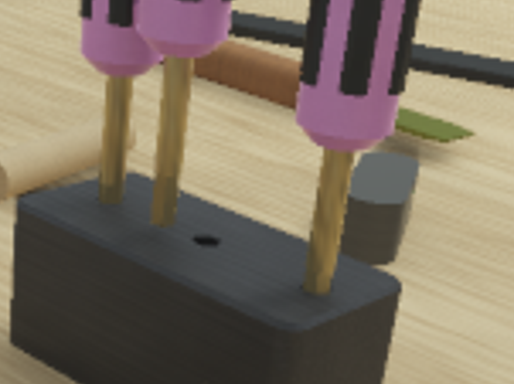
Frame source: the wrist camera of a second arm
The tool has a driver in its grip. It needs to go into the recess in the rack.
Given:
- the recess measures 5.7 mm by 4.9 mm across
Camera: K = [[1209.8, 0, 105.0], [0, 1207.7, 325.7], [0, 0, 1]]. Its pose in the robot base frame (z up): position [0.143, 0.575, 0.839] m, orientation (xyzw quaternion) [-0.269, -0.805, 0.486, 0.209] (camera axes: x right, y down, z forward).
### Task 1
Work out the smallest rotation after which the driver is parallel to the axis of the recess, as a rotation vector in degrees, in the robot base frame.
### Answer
[0, 0, 0]
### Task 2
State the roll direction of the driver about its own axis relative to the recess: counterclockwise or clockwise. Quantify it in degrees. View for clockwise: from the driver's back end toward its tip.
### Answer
Unclear from this view: probably between 27° clockwise and 31° counterclockwise. A closer look or another angle would help.
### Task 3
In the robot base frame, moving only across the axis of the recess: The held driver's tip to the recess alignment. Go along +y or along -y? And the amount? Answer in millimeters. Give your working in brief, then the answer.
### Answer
Move right ≈ 8.3 mm, along [-0.70, 0.71, 0.00]
Move to the far side ≈ -1.0 mm, along [-0.71, -0.70, 0.00]
y: 8.3 × 0.71 + -1.0 × -0.7 = 6.6 mm
So: +y, 6.6 mm
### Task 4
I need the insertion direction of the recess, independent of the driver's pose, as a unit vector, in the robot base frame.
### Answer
[0.00, 0.00, -1.00]
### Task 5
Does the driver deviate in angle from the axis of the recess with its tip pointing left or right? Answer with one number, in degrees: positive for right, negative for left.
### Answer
0
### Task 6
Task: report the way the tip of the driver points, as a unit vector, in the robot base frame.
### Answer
[0.00, 0.00, -1.00]
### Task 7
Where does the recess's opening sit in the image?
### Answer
(206, 240)
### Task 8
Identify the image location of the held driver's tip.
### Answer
(162, 223)
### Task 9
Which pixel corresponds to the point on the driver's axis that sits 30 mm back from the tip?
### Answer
(179, 62)
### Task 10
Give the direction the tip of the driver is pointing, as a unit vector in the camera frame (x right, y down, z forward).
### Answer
[-0.07, 0.90, 0.44]
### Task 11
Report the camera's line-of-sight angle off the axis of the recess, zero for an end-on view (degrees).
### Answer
68°
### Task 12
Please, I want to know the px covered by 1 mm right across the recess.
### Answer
5.4
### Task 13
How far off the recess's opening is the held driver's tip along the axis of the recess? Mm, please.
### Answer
2.2 mm
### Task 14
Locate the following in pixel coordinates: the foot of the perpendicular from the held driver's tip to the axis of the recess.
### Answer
(207, 229)
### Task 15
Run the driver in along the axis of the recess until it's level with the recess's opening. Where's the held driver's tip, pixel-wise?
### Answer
(161, 234)
